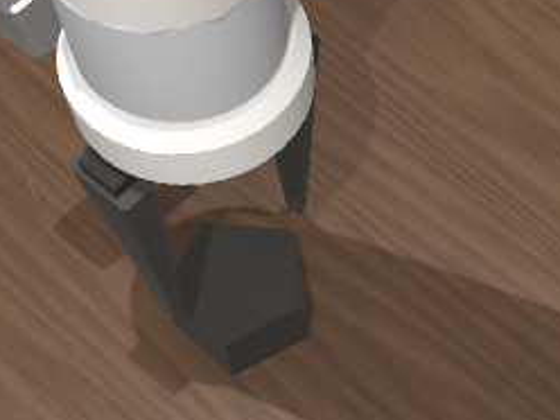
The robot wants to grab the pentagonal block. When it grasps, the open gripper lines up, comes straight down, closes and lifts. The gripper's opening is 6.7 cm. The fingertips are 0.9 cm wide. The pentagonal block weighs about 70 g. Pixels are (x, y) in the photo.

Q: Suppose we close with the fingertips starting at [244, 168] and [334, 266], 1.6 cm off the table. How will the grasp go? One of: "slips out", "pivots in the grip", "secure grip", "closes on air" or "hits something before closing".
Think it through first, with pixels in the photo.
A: Way in: clear.
Between the pads: nothing. They close 0.4 cm to the side of it.
Answer: closes on air
